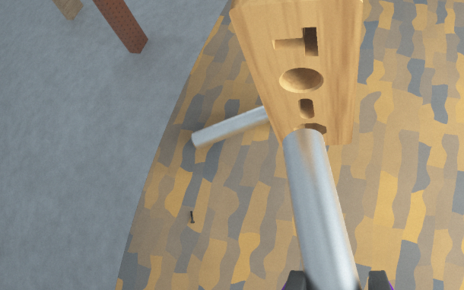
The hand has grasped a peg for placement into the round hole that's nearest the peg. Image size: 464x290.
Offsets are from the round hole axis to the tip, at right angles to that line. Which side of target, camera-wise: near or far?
Far.
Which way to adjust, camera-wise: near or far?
Near.
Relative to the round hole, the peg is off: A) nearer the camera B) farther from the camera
B
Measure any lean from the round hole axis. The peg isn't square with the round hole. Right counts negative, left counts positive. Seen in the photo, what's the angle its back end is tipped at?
-8°
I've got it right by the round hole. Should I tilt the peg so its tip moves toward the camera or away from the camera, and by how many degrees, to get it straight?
Tip toward the camera, 14°
